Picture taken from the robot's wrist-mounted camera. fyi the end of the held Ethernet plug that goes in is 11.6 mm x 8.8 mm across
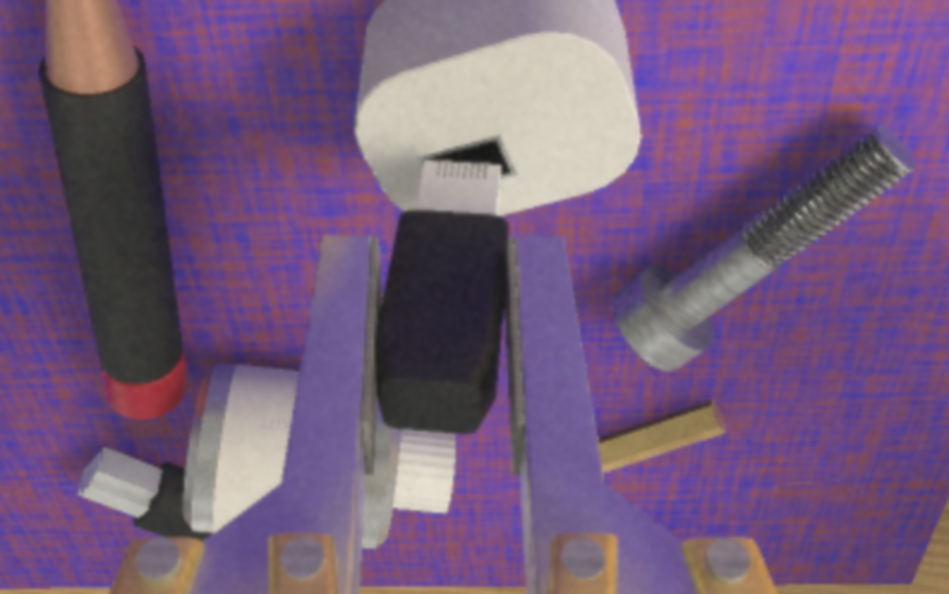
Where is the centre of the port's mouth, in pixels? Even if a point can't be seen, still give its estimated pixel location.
(467, 166)

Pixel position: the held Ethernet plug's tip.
(462, 179)

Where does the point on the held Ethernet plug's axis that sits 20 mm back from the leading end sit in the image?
(450, 264)

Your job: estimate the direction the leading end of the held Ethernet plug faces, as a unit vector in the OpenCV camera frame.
[0.10, -0.63, 0.77]

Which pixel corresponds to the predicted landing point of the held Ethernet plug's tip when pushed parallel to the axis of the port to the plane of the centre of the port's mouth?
(462, 167)

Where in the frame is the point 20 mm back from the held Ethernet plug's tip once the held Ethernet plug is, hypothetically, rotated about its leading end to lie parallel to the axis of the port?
(460, 272)

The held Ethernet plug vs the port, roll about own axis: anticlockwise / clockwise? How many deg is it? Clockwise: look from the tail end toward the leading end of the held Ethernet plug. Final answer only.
21° clockwise

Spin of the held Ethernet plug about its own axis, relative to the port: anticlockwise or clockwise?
Clockwise

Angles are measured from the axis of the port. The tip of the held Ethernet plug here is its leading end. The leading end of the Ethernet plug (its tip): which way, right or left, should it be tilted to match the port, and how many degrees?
Left, 4°

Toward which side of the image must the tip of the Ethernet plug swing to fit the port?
Left

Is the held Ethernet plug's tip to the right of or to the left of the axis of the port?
Left

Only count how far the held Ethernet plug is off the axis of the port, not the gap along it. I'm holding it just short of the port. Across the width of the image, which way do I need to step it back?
To the right.

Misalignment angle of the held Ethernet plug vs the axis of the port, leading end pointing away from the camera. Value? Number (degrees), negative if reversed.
4
